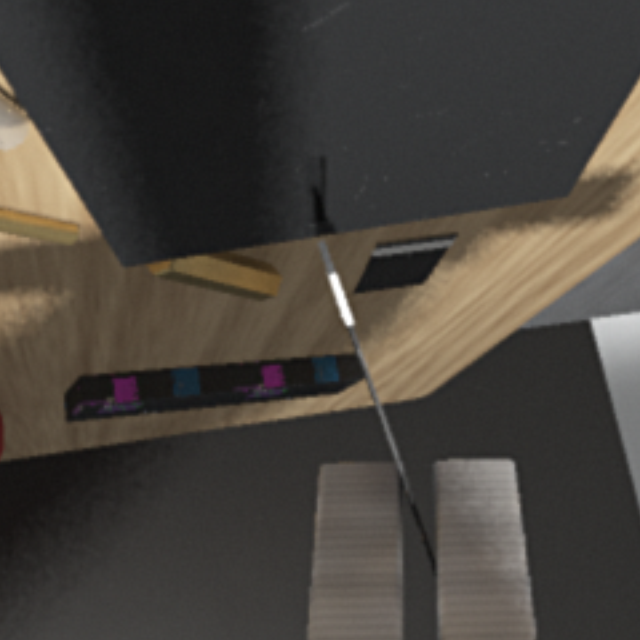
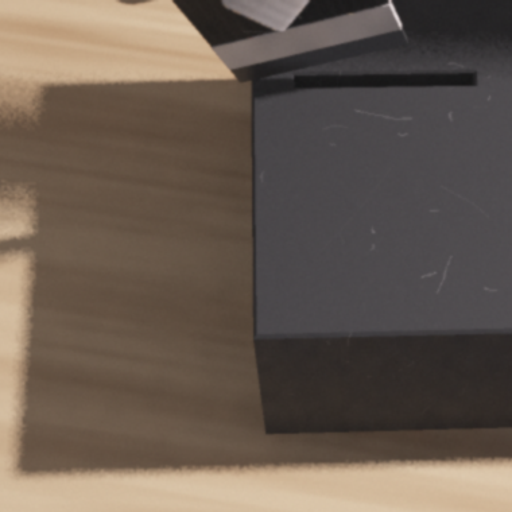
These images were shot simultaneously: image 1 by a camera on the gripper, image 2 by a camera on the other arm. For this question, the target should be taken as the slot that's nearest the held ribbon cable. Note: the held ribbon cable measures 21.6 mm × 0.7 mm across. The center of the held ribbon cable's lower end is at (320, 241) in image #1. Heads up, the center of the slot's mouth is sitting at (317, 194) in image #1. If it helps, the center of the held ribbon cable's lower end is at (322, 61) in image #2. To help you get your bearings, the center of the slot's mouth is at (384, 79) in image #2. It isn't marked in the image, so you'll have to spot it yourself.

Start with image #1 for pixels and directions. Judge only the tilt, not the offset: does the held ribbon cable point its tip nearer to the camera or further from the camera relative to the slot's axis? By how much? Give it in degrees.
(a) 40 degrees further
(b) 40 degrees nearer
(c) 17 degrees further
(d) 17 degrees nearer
d
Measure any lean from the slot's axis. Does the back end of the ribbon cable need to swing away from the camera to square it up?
No
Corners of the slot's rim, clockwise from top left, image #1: (307, 159), (325, 156), (325, 223), (310, 226)
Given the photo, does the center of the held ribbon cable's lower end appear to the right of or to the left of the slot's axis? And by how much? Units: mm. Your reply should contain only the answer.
Left, 0.7 mm
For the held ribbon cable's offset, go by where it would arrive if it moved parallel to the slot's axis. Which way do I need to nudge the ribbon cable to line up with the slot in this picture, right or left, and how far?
Right, 0.7 mm
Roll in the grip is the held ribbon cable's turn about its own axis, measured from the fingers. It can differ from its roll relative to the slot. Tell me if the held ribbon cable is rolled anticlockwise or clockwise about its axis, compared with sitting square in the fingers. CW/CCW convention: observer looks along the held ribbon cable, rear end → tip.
Clockwise
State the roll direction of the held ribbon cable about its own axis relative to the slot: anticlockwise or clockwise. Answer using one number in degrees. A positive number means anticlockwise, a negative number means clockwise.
3
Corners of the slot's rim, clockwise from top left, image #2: (293, 73), (474, 71), (475, 84), (294, 87)
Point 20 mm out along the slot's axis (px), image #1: (345, 359)
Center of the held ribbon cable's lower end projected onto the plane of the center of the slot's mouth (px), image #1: (315, 216)
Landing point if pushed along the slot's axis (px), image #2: (322, 78)
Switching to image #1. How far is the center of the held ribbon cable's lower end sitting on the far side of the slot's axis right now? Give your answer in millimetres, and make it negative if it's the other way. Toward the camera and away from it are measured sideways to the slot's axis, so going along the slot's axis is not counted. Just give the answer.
7.8
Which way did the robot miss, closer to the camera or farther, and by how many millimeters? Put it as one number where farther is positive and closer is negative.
+7.8 mm
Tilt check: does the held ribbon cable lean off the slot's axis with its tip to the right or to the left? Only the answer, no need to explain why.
Left
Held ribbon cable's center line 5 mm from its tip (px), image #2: (310, 43)
